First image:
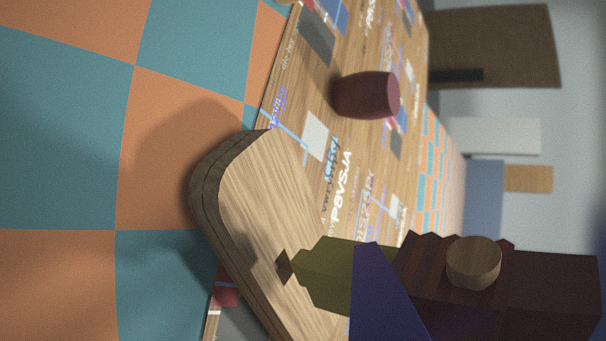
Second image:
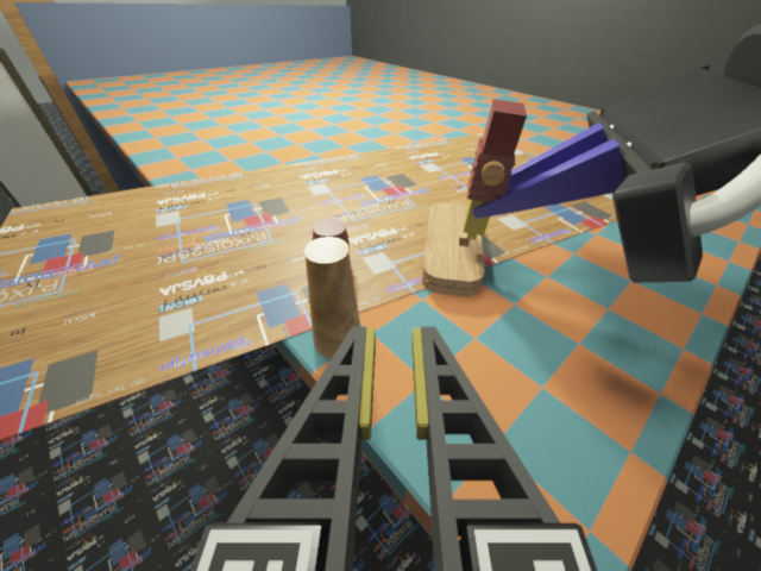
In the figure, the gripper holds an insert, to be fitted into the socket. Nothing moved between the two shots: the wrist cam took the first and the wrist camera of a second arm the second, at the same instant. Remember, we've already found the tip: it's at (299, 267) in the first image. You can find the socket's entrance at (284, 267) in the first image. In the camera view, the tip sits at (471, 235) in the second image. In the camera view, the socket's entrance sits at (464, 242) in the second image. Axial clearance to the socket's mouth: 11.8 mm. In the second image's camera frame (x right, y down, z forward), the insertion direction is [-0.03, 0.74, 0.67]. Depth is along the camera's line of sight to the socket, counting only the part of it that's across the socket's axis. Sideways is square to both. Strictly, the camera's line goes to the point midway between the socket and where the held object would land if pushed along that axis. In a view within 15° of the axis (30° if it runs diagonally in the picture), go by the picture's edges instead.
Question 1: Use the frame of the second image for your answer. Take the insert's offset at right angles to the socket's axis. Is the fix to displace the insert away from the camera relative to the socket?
Yes
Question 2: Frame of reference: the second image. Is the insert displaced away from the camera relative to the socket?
No
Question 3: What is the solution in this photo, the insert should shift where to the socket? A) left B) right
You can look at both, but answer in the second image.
A
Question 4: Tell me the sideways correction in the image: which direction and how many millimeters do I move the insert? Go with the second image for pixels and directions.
Left, 3.9 mm
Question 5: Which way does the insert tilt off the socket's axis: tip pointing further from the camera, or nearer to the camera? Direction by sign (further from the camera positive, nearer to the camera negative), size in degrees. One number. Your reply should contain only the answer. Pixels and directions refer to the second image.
2
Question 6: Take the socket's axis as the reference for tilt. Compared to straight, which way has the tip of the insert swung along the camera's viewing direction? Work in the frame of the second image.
Away from the camera
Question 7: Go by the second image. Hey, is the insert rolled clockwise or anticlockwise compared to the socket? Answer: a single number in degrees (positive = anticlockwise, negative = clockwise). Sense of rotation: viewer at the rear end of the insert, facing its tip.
-3
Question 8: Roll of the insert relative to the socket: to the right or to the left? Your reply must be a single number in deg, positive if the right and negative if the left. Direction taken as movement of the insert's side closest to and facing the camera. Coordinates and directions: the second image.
-3
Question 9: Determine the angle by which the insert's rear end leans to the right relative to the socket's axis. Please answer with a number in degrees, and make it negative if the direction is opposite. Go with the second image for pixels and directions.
3
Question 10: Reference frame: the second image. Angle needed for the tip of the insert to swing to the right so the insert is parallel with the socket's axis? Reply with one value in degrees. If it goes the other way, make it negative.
3
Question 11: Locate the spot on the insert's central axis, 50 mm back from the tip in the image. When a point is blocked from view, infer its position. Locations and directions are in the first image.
(437, 297)
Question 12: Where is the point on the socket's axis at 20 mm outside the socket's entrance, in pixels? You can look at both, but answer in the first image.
(327, 278)
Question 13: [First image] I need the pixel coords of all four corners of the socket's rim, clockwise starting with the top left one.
(284, 247), (294, 270), (283, 286), (272, 264)
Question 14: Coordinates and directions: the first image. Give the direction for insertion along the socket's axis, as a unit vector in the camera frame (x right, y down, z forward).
[-0.83, -0.03, 0.55]
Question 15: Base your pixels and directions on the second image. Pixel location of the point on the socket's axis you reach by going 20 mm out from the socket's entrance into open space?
(469, 221)
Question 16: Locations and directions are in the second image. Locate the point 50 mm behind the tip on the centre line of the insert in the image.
(488, 176)
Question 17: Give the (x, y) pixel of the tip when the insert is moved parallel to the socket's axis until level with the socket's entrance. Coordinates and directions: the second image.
(468, 247)
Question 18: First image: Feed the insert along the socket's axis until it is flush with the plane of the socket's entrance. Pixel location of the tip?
(274, 260)
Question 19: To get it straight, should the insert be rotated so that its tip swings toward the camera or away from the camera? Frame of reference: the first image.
Toward the camera
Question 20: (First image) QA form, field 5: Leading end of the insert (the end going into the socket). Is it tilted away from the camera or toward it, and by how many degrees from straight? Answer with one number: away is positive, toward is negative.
3°
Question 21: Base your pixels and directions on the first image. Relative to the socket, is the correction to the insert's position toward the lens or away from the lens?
Away from the lens
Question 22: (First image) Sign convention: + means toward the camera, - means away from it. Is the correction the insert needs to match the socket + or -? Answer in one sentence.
The correction is -.
